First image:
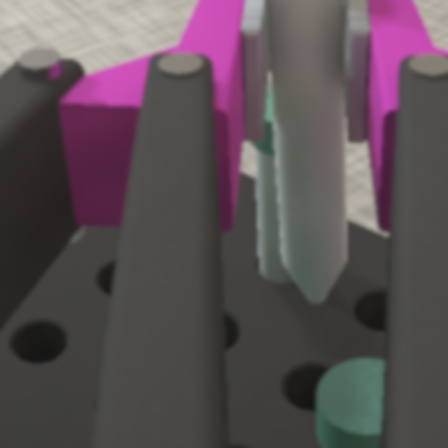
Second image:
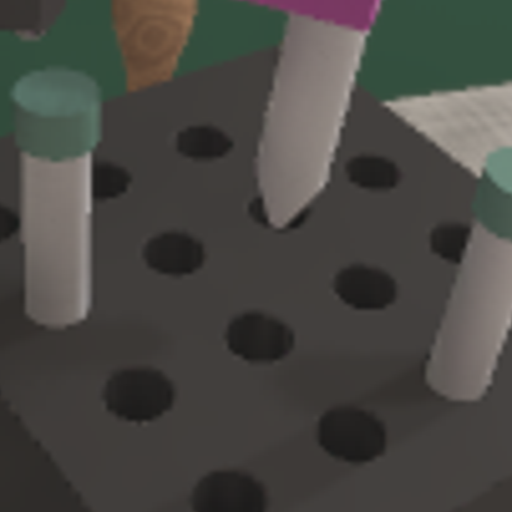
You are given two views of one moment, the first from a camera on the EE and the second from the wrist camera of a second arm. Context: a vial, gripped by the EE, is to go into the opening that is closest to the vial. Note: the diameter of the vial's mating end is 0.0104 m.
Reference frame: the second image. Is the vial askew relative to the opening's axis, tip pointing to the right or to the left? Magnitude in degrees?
left, 4 degrees
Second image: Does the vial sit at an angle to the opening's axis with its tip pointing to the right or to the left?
left
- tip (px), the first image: (316, 298)
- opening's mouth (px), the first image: (314, 386)
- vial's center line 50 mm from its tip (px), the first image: (306, 32)
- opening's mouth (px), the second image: (257, 335)
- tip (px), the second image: (277, 221)
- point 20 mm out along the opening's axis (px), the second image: (273, 245)
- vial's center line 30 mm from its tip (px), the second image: (320, 54)
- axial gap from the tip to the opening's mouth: 24.9 mm
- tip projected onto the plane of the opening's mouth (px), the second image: (257, 336)
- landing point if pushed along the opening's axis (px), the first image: (315, 386)
